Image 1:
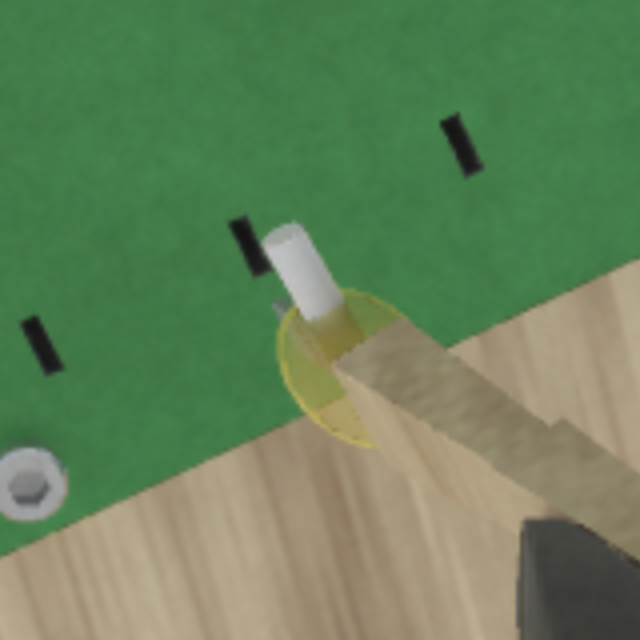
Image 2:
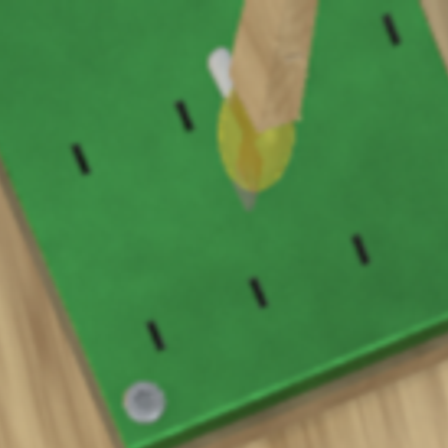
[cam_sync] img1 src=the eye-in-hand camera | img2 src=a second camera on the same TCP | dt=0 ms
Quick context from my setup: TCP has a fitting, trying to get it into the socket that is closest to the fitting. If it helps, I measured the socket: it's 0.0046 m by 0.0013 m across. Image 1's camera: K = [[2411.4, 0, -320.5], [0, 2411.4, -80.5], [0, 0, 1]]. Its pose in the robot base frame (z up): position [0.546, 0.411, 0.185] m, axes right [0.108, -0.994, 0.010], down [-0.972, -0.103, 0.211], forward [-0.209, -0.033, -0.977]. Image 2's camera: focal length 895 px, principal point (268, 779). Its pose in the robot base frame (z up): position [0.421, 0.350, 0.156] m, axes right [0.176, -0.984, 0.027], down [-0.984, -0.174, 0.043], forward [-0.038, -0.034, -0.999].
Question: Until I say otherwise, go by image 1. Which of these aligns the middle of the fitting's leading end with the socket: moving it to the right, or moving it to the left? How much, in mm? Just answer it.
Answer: right, 2.5 mm

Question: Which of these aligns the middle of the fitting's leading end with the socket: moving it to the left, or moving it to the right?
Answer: right

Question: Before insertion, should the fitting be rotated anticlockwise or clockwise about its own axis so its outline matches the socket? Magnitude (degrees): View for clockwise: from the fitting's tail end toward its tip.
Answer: clockwise, 4°

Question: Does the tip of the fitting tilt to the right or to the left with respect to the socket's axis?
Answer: left

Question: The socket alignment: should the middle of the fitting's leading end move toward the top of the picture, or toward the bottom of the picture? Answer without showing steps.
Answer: down

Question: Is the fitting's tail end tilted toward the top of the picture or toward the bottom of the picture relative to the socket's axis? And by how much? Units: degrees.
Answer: up, 7°

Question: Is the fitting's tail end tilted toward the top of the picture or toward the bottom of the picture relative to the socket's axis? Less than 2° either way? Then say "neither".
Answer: up
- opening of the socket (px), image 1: (250, 246)
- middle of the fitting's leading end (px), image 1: (289, 323)
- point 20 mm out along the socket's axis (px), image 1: (322, 349)
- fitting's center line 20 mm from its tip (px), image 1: (425, 410)
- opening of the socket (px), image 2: (258, 292)
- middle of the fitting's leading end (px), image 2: (243, 197)
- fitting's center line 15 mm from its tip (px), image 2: (261, 104)
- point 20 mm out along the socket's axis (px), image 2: (260, 216)
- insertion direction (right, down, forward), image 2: [-0.03, -0.04, 1.00]
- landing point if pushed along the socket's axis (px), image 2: (243, 278)
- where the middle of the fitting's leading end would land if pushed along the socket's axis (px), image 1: (218, 220)

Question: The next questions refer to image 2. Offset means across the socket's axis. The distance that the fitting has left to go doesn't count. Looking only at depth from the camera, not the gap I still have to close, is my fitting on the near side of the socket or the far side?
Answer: It's on the far side.

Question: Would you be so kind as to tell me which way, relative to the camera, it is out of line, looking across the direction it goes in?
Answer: Away from the camera

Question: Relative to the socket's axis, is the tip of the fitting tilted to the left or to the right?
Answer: left
